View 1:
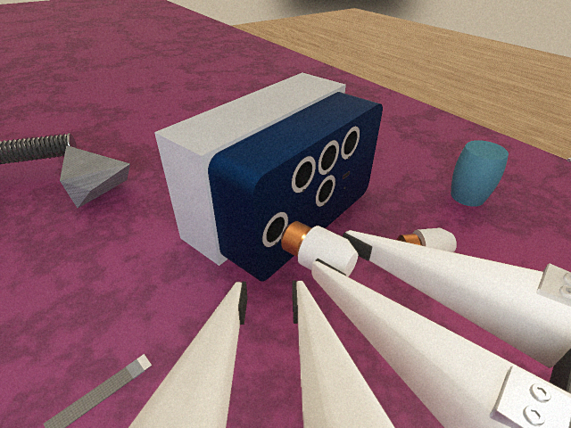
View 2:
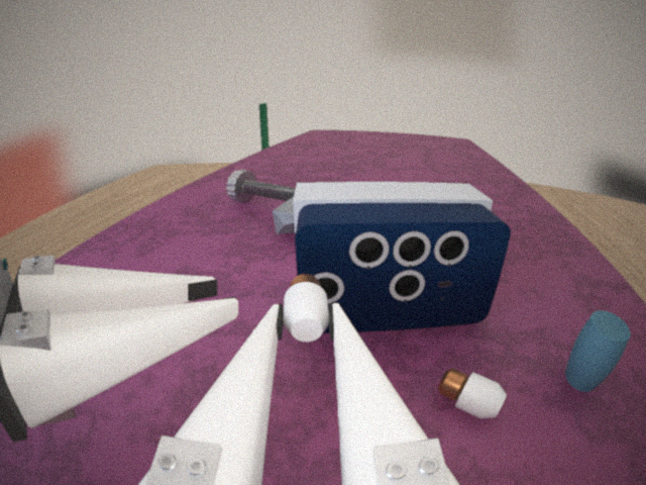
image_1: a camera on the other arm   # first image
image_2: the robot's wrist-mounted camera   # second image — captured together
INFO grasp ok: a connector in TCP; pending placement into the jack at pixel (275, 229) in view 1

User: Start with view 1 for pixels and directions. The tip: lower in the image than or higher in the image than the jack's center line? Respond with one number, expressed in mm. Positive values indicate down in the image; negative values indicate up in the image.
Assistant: -1

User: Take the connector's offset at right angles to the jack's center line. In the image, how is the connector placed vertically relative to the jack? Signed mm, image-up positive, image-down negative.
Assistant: +1 mm

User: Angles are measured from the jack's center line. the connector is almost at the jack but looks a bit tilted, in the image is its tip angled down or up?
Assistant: its tip is angled down.

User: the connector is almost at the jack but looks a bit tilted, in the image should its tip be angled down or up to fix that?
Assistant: its tip should be angled up.

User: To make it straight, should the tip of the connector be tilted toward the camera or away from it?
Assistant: The tip should be tilted 2° away from the camera.

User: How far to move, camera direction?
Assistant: 19 mm away from the camera.

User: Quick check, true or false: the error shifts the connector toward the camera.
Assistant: True

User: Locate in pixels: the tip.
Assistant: [287, 233]

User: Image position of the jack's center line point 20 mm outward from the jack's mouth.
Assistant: [302, 245]

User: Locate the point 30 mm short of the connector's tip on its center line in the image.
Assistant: [338, 259]

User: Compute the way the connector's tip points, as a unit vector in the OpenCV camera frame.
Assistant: [-0.80, -0.38, 0.46]

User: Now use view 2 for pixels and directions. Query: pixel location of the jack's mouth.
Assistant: [325, 288]

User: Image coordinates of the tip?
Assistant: [305, 284]

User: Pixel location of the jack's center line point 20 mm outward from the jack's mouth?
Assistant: [326, 309]

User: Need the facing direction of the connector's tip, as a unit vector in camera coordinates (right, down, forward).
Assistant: [-0.06, -0.44, 0.90]

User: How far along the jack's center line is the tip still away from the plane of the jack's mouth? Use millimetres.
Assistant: 18 mm

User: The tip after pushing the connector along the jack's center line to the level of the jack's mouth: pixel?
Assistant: [306, 267]

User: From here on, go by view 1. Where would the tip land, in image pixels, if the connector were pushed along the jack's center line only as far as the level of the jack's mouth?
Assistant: [261, 219]

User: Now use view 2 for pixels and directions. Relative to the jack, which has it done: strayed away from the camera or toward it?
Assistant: toward

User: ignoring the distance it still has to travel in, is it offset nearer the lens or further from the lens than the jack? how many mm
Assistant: nearer the lens, 15 mm
